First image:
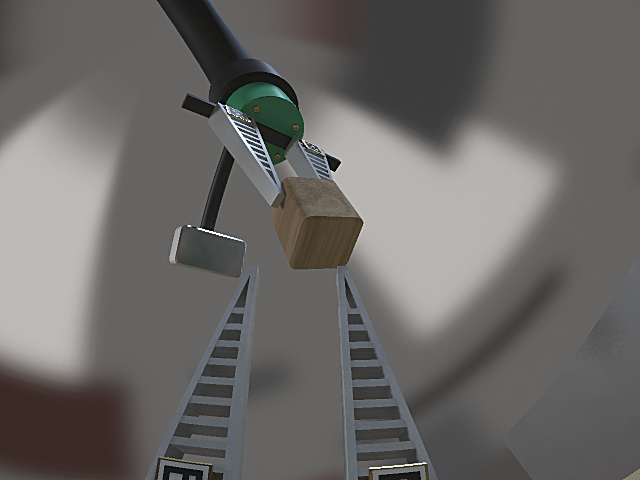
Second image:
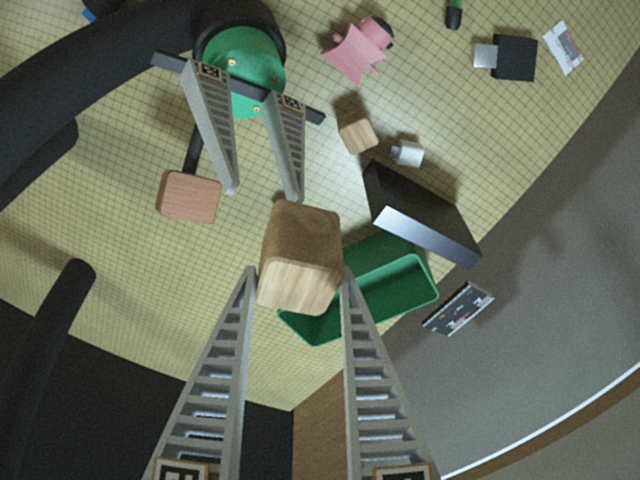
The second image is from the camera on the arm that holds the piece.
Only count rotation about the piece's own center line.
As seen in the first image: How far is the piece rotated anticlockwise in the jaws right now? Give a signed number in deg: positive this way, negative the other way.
17.6

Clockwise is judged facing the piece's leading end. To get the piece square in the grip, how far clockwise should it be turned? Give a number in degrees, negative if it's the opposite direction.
17.6
